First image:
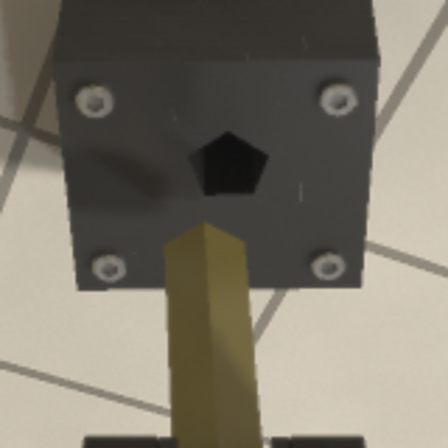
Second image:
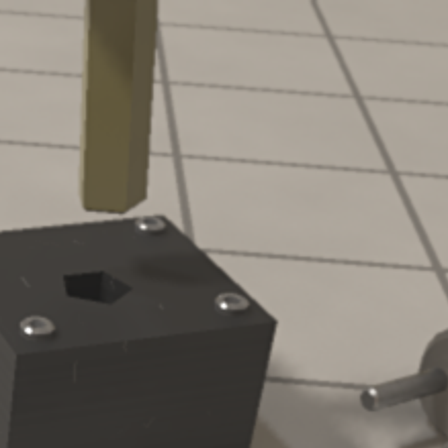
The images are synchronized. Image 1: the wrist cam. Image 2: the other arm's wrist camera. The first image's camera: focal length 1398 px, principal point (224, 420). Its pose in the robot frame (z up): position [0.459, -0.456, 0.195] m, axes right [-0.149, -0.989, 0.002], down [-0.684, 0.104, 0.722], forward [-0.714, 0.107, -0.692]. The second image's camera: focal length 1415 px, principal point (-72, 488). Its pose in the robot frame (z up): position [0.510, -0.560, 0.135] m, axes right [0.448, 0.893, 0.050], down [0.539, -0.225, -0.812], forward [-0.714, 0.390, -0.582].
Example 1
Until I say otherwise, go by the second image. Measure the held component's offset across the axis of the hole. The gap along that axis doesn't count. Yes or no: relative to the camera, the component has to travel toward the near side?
Yes
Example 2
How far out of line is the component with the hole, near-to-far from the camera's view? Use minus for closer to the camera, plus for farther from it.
+6.6 mm
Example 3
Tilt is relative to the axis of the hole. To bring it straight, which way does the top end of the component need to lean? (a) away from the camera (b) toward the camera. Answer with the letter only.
b
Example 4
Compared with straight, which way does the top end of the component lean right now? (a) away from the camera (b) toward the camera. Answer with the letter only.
a
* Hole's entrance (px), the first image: (228, 167)
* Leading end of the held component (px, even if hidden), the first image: (204, 249)
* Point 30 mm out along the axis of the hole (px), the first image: (229, 305)
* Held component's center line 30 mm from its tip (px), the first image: (214, 413)
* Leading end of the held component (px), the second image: (109, 204)
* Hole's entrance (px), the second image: (95, 287)
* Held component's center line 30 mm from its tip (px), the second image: (118, 14)
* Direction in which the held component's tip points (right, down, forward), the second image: [0.03, 0.85, 0.53]
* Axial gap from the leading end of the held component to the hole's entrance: 11.8 mm
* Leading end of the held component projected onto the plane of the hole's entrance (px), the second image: (101, 269)
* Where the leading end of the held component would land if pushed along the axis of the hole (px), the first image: (204, 198)
